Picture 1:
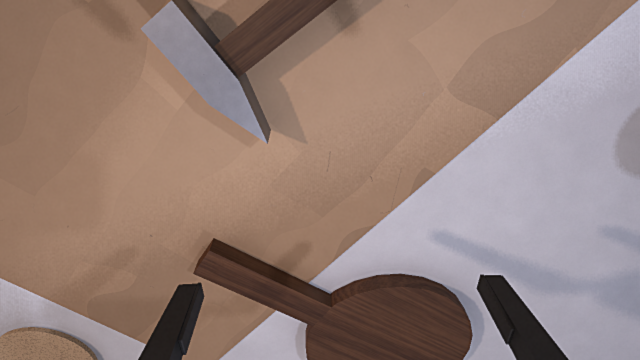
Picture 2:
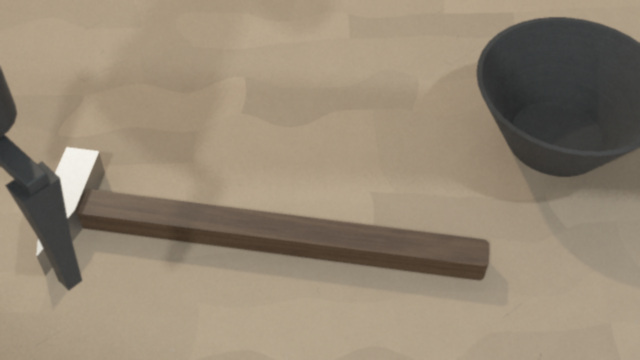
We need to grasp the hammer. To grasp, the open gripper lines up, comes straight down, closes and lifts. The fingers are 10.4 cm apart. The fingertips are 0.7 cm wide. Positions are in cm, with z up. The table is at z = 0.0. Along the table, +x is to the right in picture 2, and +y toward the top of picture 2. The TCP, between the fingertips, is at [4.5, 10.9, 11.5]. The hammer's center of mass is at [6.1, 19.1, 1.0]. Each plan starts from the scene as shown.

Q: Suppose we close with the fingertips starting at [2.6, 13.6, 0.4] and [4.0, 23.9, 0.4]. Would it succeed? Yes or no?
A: No

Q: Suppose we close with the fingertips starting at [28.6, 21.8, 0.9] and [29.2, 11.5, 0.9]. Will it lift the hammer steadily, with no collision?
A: No.

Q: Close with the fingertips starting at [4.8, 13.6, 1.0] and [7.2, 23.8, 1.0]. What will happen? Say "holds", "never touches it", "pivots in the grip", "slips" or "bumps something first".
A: holds

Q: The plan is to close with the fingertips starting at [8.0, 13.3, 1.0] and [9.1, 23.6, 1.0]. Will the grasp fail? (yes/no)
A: no

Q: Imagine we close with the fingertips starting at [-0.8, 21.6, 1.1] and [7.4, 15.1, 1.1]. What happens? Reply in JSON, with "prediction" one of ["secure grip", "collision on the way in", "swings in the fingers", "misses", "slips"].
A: {"prediction": "secure grip"}

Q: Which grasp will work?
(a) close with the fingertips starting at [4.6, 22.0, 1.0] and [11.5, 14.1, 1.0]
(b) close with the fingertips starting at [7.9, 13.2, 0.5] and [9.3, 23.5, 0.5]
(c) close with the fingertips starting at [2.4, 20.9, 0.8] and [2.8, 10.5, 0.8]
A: (b)

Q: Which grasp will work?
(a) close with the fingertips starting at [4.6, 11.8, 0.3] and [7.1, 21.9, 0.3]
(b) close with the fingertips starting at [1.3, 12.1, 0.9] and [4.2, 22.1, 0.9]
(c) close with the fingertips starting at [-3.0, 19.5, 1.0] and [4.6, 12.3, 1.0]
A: (a)

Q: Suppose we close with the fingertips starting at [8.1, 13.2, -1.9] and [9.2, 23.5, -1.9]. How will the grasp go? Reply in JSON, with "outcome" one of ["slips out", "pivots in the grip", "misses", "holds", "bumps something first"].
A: {"outcome": "bumps something first"}

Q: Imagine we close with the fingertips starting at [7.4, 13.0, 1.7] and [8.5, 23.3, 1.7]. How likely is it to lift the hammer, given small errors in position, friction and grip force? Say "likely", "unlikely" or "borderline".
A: borderline
